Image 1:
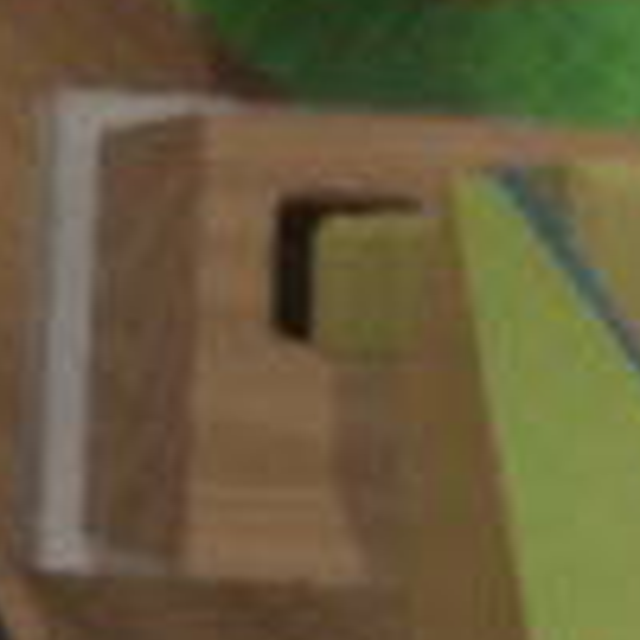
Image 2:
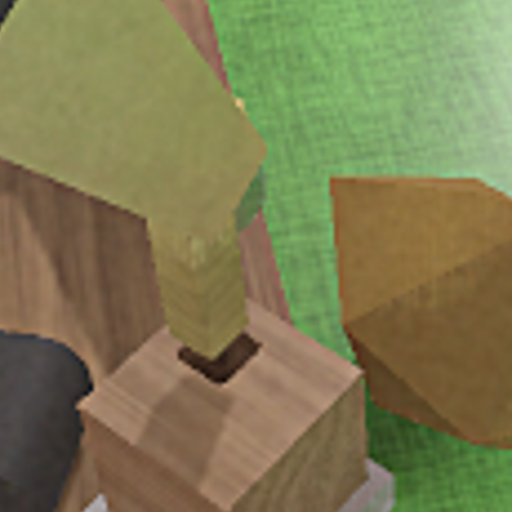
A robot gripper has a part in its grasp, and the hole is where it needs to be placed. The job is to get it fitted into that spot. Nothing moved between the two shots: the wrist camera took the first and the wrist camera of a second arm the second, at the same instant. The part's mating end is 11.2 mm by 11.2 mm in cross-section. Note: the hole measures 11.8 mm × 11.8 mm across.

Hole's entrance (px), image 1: (350, 272)
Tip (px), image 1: (389, 292)
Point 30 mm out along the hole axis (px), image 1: (497, 272)
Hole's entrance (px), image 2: (218, 349)
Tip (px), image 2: (208, 326)
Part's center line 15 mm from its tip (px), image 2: (199, 271)
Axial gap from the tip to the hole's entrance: 9 mm
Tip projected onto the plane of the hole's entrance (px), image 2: (213, 355)
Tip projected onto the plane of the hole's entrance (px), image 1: (351, 291)
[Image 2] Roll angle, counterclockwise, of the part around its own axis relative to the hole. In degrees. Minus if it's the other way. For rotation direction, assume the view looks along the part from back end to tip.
2
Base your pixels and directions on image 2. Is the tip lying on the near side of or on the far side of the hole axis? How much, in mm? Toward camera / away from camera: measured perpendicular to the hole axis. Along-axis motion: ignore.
Near side, 1 mm
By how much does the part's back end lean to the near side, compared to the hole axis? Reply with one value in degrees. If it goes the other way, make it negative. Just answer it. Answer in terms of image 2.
0
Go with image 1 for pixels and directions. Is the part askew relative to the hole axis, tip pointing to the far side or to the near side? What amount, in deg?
0 degrees
